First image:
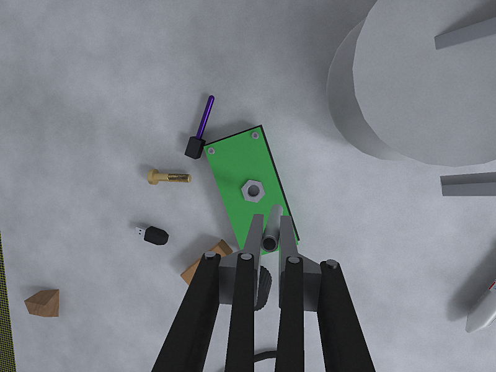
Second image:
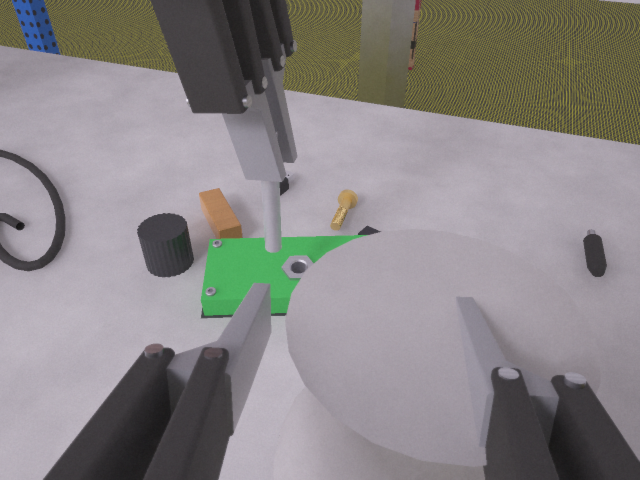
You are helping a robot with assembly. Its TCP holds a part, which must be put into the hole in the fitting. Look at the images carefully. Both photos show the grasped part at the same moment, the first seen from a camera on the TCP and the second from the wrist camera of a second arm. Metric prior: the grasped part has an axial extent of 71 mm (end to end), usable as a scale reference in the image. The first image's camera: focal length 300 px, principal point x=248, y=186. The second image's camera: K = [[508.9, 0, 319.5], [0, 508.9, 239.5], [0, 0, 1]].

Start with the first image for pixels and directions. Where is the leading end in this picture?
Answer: x=276, y=209

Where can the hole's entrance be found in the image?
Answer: x=253, y=191

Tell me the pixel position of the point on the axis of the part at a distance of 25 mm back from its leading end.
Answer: x=274, y=219

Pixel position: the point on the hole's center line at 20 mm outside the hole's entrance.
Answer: x=251, y=195

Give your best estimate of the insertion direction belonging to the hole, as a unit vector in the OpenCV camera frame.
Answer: [0.09, -0.17, 0.98]

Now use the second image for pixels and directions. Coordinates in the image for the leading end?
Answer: x=273, y=247

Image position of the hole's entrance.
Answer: x=298, y=266

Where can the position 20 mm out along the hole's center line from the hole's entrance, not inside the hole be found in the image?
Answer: x=297, y=243

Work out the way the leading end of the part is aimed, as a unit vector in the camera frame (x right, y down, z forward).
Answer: [-0.02, 0.74, 0.67]

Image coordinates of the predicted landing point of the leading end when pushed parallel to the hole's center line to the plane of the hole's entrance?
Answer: x=276, y=288

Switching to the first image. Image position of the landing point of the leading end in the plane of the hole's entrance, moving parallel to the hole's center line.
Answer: x=276, y=199

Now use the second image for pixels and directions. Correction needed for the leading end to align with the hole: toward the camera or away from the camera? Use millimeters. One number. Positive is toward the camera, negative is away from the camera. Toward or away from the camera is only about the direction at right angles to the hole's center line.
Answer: -16.3

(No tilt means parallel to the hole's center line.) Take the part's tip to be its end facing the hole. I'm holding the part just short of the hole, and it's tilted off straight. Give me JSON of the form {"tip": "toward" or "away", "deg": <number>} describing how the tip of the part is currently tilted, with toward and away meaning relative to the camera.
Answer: {"tip": "toward", "deg": 3.0}

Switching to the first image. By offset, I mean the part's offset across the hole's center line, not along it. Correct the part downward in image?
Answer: No

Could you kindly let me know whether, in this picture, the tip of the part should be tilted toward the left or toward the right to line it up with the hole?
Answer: The tip should be tilted toward the left.
